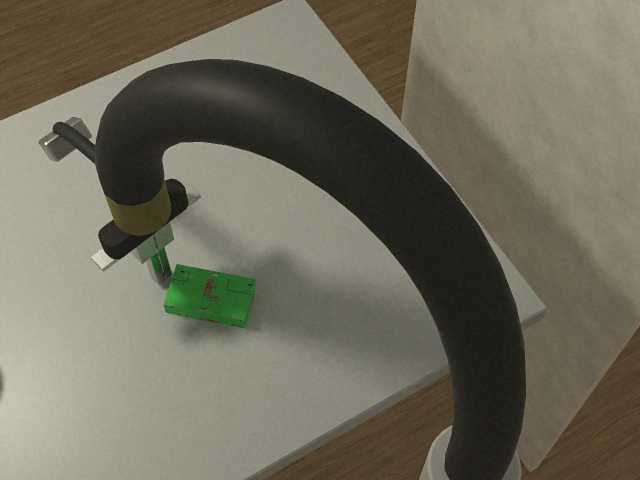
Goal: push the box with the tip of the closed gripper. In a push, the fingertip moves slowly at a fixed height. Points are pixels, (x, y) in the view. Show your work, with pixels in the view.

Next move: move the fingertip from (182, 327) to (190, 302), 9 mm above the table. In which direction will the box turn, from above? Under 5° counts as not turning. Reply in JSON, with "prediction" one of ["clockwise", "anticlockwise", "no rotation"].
Center of mass: (210, 296)
Looking along the push, its line passes 19 mm left of the center of mass.
Pushing on the left turns it clockwise.
Answer: {"prediction": "clockwise"}
